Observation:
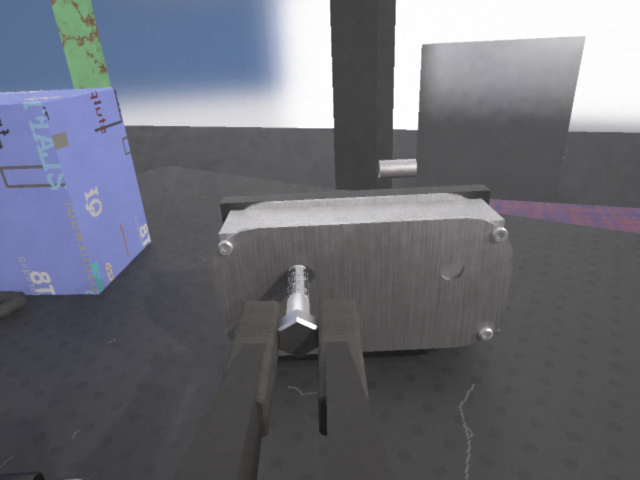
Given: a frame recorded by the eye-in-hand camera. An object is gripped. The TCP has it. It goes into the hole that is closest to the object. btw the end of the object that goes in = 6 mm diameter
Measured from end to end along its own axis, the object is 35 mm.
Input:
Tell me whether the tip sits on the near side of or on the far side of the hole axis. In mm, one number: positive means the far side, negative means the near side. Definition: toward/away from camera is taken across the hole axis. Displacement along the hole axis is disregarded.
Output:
-2

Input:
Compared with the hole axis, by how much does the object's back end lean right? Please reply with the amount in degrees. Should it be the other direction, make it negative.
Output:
1.8

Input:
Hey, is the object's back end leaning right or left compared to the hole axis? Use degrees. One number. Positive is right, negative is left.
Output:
1.8

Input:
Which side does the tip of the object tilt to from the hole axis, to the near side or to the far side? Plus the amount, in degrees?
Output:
3.8° to the far side

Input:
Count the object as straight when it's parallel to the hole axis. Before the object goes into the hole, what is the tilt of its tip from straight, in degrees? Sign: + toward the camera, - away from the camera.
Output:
-3.8°

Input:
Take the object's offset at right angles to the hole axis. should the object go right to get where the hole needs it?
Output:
yes

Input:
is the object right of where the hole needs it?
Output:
no

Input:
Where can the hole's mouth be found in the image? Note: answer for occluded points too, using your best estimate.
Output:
(303, 276)

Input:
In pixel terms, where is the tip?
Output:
(298, 273)

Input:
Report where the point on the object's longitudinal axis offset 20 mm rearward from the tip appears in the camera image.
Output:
(298, 306)

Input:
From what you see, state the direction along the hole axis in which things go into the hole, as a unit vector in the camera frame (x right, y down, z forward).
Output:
[-0.01, -0.41, 0.91]

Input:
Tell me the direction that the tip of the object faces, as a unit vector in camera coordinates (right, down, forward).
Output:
[-0.05, -0.35, 0.93]

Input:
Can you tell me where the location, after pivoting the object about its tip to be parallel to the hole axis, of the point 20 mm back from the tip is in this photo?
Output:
(295, 310)

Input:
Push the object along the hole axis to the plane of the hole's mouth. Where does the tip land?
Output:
(298, 270)
